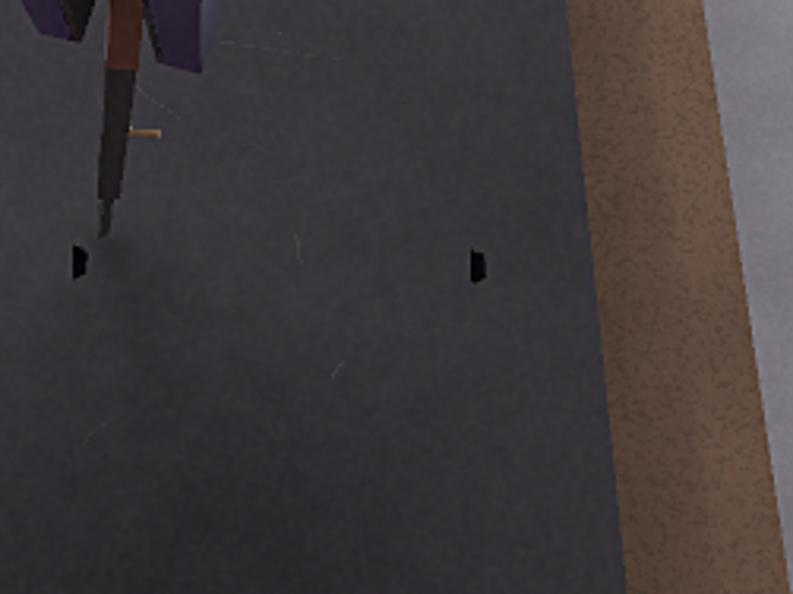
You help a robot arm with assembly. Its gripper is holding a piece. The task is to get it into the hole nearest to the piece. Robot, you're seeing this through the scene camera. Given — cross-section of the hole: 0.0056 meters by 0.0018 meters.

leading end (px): [104, 224]
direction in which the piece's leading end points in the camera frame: [-0.09, 0.64, 0.76]
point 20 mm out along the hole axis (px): [74, 185]
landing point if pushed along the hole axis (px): [105, 233]
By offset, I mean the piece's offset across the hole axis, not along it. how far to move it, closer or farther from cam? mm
closer, 5 mm
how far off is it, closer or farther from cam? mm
farther, 5 mm
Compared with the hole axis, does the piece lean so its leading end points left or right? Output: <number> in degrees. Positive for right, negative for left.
-4.9
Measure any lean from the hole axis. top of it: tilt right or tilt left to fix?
left
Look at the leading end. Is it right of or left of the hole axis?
right
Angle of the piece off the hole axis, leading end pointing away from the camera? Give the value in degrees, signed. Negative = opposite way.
-1.9
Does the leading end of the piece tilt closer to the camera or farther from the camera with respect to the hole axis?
closer
